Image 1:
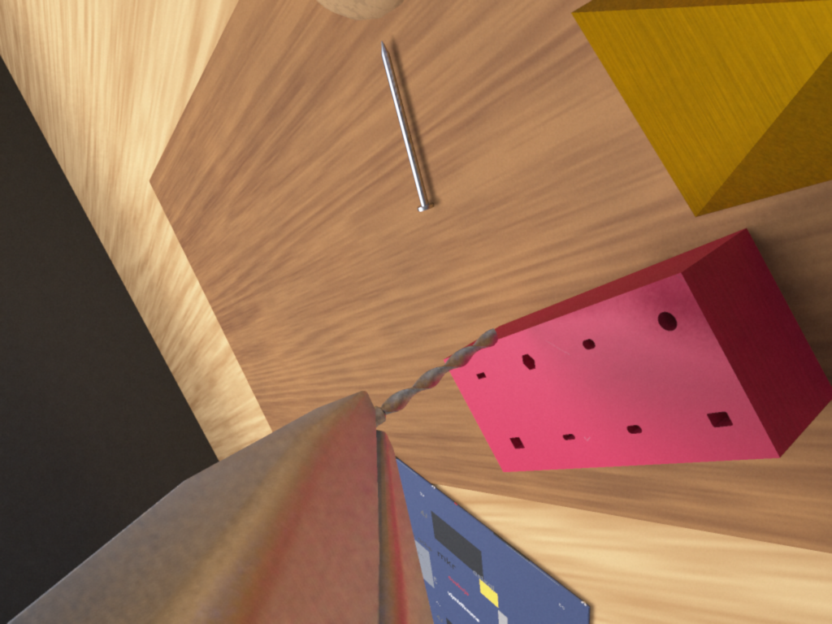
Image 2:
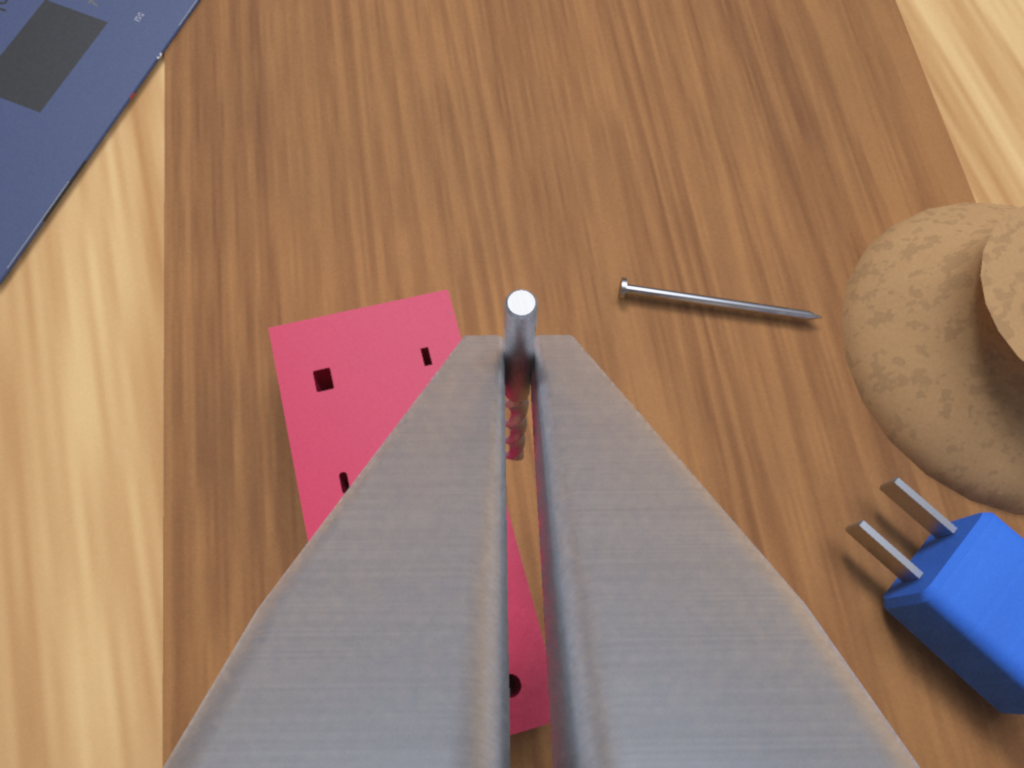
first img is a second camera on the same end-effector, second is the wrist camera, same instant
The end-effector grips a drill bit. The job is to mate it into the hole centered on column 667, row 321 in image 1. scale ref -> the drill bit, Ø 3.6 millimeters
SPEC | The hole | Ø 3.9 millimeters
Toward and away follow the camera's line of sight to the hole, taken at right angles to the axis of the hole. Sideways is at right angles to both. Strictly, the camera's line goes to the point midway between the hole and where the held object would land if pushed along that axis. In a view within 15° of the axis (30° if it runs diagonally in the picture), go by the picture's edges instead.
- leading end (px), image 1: [494, 335]
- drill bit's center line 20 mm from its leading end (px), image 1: [430, 379]
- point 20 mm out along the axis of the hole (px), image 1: [601, 370]
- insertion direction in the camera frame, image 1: [0.76, -0.40, 0.52]
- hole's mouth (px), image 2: [510, 685]
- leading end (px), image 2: [513, 456]
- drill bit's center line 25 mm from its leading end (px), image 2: [516, 410]
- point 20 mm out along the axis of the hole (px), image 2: [518, 687]
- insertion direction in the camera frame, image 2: [-0.06, 0.35, 0.94]
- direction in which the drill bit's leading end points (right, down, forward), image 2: [-0.01, 0.36, 0.93]
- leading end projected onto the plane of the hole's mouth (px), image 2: [510, 468]
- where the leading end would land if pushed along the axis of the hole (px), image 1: [520, 319]
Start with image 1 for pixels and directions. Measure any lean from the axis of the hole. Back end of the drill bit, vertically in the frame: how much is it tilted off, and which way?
2.4°, down
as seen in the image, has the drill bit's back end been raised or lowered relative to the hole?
it's been lowered.
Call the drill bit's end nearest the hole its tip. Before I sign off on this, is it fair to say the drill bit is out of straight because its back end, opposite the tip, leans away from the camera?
Yes
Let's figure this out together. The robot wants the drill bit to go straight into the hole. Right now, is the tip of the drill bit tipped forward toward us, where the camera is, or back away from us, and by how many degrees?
Forward toward us, 1.9 degrees.
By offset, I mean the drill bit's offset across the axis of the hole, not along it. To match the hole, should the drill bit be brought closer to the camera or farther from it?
Closer
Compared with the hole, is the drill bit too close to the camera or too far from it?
Too far
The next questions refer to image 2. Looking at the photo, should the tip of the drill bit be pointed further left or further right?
It should be pointed further left.
